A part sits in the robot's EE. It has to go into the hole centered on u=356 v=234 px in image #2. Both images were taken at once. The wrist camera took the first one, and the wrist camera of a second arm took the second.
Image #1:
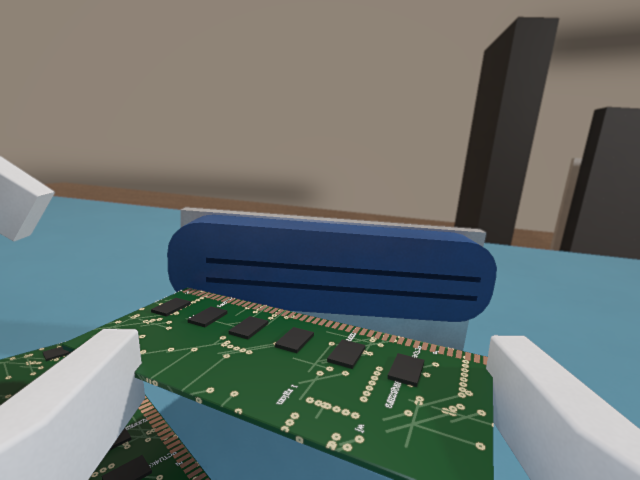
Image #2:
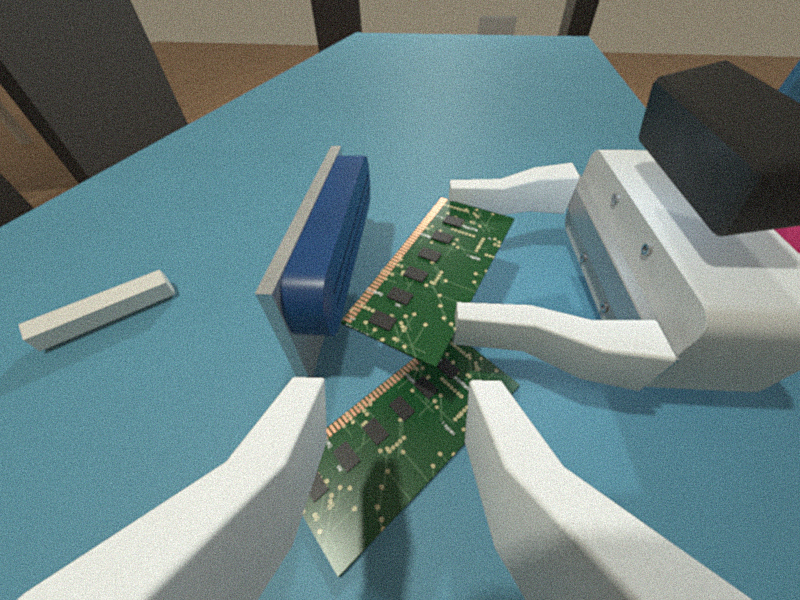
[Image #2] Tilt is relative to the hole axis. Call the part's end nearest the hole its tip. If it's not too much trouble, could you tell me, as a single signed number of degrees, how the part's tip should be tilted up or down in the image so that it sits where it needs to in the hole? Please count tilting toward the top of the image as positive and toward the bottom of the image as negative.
-16°
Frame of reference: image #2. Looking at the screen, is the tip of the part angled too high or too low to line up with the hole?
Too high
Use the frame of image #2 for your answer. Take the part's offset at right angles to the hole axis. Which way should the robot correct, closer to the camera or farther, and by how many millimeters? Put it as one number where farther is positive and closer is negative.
+8 mm
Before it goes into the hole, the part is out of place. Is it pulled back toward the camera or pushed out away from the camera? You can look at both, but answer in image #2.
Pulled back
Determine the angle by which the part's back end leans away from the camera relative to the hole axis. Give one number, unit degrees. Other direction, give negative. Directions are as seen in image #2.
-19
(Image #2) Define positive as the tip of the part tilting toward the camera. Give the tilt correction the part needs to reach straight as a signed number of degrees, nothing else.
19
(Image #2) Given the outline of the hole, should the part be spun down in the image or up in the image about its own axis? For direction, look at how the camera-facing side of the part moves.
up
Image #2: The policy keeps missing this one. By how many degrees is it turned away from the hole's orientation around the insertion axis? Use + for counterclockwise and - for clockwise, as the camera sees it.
3°
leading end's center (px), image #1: (312, 318)
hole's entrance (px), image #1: (342, 289)
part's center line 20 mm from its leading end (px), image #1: (276, 352)
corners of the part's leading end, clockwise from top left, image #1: (193, 288), (481, 354), (480, 360), (193, 292)
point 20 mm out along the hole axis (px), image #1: (346, 314)
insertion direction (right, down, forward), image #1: [0.00, -0.24, 0.97]
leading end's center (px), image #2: (399, 249)
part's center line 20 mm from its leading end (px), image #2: (437, 263)
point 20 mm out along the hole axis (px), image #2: (396, 235)
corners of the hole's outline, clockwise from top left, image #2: (368, 186), (368, 189), (338, 304), (337, 300)
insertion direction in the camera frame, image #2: [-1.00, -0.03, 0.06]
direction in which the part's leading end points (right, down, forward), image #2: [-0.88, -0.36, 0.33]
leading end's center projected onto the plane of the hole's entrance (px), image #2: (353, 248)
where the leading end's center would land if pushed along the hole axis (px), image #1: (313, 289)
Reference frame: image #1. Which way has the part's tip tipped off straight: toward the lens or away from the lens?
Away from the lens, by 2°.
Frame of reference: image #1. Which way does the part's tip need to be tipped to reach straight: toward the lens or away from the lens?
Toward the lens, by 2°.
